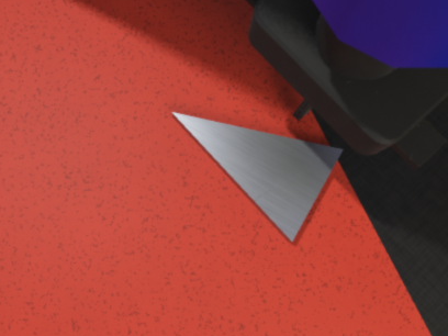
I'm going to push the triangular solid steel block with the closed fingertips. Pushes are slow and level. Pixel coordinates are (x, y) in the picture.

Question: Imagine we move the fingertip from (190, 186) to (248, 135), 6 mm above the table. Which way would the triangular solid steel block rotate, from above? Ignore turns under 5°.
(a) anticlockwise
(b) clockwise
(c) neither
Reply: b
